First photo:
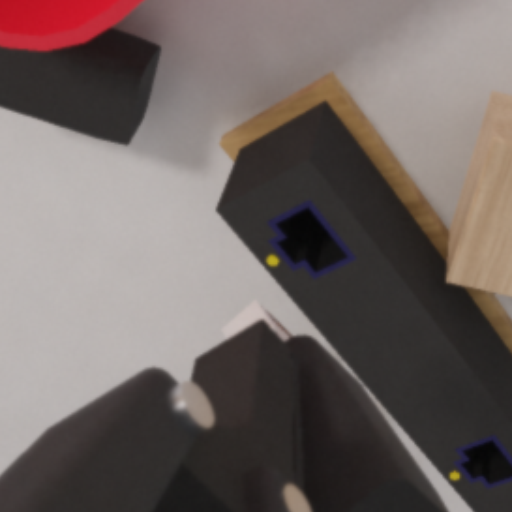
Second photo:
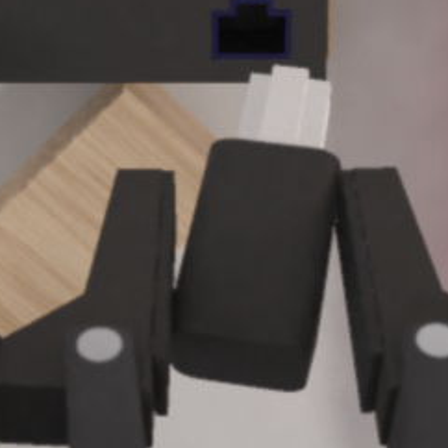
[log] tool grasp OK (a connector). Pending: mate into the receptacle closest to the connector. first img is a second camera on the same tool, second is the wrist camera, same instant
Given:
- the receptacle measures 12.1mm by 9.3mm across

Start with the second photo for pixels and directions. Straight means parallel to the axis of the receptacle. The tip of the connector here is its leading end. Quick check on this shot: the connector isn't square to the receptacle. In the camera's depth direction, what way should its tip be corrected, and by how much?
Away from the camera, 27°
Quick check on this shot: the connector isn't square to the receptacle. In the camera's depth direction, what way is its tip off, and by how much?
Toward the camera, 27°
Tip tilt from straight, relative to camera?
27° toward the camera.
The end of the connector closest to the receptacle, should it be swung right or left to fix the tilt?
It should be swung left.
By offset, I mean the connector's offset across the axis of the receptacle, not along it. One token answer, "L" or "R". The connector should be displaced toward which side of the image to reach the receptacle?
L
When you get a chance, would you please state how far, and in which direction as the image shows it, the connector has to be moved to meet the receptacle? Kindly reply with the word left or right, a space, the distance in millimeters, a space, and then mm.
left 4.8 mm
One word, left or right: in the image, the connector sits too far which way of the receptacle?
right
